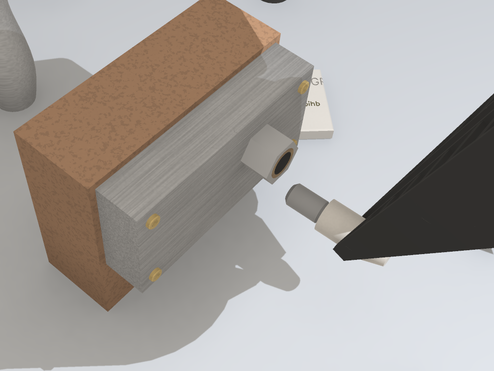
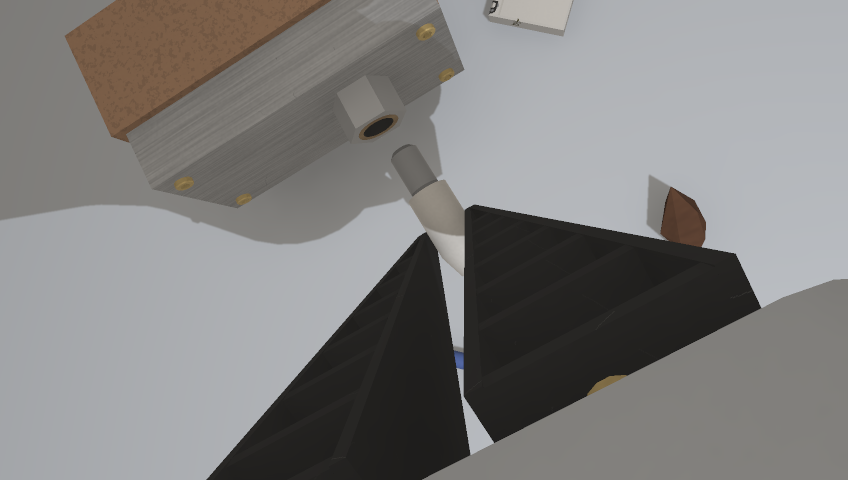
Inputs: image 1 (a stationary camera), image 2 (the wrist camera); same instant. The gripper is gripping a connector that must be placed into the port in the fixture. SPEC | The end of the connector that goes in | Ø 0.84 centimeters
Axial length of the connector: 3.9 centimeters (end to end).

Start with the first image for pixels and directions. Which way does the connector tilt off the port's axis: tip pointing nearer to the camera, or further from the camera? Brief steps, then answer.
If it were straight, the connector would be seen about 74° from end-on
It's seen about 76° from end-on
Its rear end leans 76 - 74 = 2° further from the camera, so its tip points nearer to the camera
So: Nearer

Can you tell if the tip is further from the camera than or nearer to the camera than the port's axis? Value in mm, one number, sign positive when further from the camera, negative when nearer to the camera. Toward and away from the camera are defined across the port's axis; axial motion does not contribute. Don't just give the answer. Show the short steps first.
The first image: tip at [290, 192], port at [282, 163]
The second image: tip at [401, 150], port at [378, 127]
Let g be the gap along the axis, d the offset away from the first image's camera, and s the offset downward in the first image
s ≈ 6.5 mm
In the first image it looks 7.5 mm out along the axis: 0.95 g + 0.31 d = 7.5
In the second image it looks 2.5 mm across the axis (right is positive): 0.66 d - 0.75 s = 2.5
Solving: g = 4.2 mm, d = 11.2 mm
So: 11.2
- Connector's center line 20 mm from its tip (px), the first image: [340, 224]
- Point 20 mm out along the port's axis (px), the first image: [332, 197]
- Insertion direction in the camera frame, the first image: [-0.77, -0.54, 0.33]
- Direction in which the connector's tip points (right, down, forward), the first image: [-0.80, -0.52, 0.29]
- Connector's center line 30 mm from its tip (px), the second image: [457, 240]
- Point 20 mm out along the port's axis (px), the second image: [414, 193]
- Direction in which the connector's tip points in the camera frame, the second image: [-0.52, -0.84, 0.14]
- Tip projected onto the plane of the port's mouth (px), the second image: [394, 137]
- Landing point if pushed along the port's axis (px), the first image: [279, 185]

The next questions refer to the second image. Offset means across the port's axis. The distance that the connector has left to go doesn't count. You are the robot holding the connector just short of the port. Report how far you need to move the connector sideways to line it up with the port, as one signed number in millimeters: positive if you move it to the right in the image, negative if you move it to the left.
-2.4 mm
